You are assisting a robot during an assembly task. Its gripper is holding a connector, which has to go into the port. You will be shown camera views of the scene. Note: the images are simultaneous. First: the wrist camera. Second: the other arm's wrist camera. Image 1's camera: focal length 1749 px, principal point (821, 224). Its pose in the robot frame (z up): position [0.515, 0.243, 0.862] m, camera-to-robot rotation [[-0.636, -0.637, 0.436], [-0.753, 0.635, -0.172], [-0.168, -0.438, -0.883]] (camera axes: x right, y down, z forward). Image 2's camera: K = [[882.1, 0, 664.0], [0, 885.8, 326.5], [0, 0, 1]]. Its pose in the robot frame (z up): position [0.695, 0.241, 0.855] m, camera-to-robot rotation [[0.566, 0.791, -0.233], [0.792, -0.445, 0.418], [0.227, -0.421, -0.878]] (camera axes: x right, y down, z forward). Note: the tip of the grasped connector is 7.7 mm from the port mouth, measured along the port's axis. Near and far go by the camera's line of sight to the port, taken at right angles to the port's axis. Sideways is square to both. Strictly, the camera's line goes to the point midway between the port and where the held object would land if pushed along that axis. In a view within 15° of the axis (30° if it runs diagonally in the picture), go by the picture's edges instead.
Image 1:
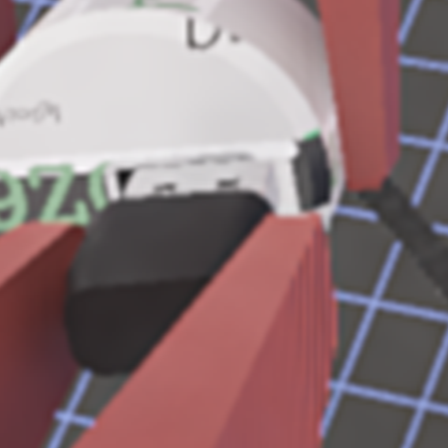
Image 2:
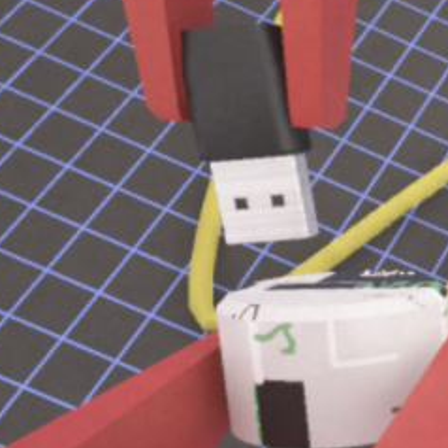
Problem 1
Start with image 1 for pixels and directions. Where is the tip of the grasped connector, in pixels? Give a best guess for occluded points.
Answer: (209, 185)

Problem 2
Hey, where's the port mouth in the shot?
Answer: (186, 187)

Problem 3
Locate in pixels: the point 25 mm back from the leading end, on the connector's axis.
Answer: (165, 301)

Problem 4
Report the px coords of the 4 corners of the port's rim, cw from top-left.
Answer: (113, 168), (248, 158), (257, 206), (123, 216)

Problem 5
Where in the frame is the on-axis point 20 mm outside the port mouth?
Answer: (133, 279)

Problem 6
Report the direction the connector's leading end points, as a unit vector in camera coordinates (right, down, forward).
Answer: [-0.18, -0.38, 0.91]

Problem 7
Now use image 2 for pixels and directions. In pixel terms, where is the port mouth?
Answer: (315, 286)

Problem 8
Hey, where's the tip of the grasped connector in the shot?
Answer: (273, 239)

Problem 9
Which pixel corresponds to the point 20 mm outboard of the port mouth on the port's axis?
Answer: (302, 153)

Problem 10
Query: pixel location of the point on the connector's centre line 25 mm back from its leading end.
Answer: (239, 62)

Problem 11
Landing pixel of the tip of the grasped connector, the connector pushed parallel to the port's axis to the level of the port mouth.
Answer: (279, 290)

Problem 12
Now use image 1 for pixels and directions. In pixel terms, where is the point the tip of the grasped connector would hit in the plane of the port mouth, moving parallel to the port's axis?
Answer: (226, 154)

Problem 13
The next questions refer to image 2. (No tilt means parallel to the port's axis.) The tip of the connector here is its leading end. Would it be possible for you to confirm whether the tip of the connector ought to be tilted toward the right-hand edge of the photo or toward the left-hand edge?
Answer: It ought to be tilted toward the left-hand edge.

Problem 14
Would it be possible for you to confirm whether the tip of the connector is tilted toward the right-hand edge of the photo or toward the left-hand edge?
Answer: It is tilted toward the right-hand edge.

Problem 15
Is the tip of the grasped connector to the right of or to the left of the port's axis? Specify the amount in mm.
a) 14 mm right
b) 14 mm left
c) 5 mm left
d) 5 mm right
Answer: c

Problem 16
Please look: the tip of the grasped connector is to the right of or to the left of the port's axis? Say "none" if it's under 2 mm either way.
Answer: left

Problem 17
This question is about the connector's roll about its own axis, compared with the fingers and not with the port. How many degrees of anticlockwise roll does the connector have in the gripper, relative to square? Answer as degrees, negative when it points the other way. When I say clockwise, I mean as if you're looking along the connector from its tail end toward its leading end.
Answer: 0

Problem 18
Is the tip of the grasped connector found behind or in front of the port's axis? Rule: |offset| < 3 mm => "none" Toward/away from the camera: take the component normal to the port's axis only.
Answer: none

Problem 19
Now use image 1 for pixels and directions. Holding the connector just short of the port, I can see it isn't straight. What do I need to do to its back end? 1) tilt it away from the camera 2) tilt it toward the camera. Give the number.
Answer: 1
